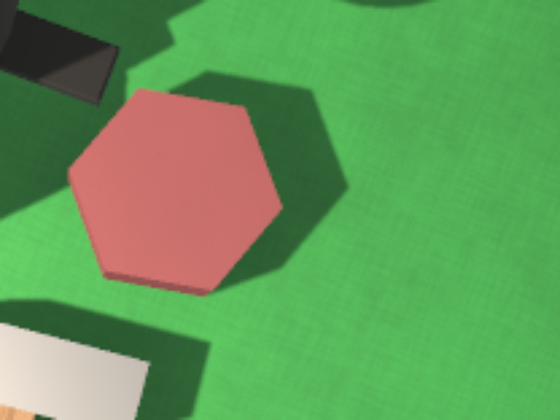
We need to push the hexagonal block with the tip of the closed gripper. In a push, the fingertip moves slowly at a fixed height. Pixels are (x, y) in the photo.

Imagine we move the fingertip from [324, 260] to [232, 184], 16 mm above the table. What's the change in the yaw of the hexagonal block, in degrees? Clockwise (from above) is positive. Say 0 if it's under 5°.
-23
